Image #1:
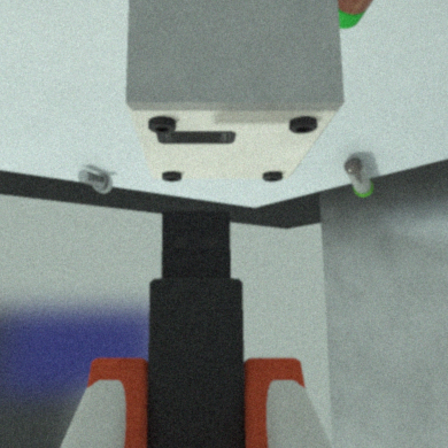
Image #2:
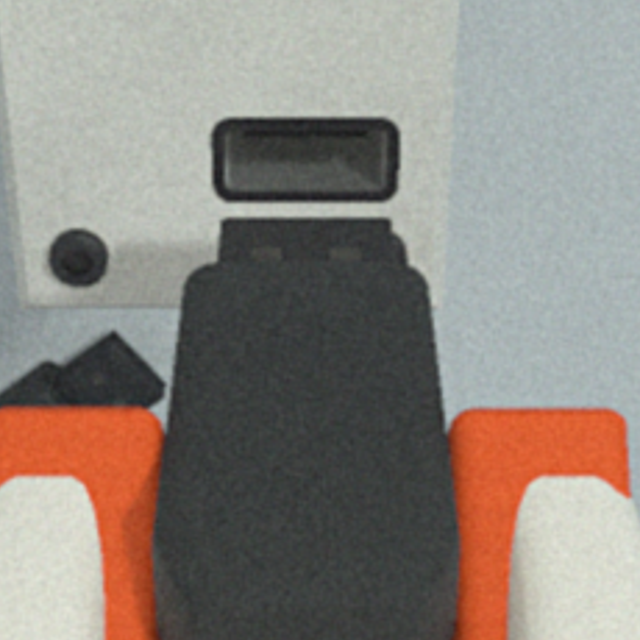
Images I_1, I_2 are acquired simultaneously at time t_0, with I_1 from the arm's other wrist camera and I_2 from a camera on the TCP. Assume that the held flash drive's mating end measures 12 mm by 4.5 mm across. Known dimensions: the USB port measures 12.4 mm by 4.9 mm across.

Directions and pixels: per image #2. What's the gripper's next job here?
It's lined up and straight, so push it straight in.

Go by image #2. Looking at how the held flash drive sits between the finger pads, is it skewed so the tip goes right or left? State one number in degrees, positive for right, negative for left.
0.0

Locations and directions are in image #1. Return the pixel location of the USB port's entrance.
(196, 137)

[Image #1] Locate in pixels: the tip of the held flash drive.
(196, 212)

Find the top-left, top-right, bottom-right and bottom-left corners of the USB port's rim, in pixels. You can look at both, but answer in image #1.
(162, 133), (230, 133), (228, 142), (163, 142)

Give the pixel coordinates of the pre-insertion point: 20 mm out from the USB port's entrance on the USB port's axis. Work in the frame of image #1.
(196, 244)

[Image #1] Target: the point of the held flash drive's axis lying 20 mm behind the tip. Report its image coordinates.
(196, 326)

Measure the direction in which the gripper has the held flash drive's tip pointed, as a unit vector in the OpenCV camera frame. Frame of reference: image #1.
[0.00, -0.98, 0.20]

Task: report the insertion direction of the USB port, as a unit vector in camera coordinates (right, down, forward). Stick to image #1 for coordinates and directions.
[0.00, -0.98, 0.20]

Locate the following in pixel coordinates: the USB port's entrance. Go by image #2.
(305, 160)

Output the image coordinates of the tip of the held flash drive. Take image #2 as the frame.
(306, 245)

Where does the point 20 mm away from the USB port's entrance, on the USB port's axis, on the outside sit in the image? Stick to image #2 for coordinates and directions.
(305, 283)

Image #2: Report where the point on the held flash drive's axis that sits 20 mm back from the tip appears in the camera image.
(306, 394)

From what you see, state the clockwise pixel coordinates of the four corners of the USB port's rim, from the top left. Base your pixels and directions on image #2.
(224, 130), (387, 130), (385, 190), (226, 190)

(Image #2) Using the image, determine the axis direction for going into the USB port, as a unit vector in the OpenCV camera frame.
[0.00, -0.60, 0.80]

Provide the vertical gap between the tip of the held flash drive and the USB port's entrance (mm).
14

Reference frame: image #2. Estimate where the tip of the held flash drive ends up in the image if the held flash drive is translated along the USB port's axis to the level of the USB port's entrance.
(306, 160)

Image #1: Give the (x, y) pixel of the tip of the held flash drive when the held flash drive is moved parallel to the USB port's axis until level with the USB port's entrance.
(196, 137)
